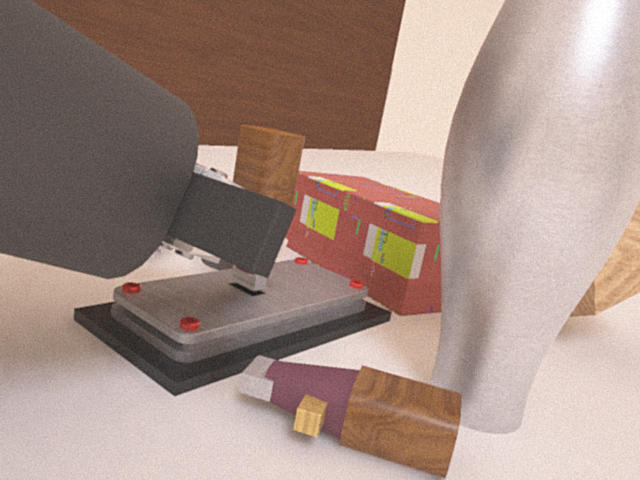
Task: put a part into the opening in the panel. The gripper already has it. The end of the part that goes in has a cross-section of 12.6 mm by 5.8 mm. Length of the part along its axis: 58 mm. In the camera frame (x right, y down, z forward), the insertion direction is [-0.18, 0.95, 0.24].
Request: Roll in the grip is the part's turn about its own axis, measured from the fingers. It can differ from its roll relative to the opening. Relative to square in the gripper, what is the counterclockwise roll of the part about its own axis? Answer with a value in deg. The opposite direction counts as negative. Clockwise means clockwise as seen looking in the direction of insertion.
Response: -3
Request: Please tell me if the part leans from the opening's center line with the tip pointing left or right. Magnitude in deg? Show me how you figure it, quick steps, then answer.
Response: Tip at (247, 284)
50 mm back along its center line: (269, 153)
If it were straight, that would be at (268, 153)
The difference has a component of 0.5 px right
At about 2.82 px/mm, that's 0.5 / 2.82 = 0.2 mm
Its rear end leans asin(0.2 / 50) = 0° that way
Answer: 0 degrees
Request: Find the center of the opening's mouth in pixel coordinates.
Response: (246, 288)
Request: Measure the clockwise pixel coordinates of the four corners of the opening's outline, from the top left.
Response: (229, 283), (241, 281), (265, 293), (252, 296)
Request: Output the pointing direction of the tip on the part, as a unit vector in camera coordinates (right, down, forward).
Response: [-0.18, 0.95, 0.24]
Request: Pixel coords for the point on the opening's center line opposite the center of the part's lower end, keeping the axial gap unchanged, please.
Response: (247, 284)
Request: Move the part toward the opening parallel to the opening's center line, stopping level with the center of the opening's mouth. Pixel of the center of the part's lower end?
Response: (247, 288)
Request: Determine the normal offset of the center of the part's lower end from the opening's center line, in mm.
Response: 0.3 mm
